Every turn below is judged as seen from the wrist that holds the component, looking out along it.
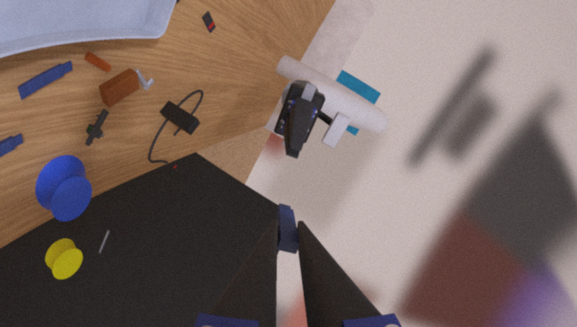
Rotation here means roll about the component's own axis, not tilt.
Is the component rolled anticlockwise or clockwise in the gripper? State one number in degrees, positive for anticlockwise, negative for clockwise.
-13

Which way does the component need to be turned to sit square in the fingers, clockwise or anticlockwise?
Anticlockwise
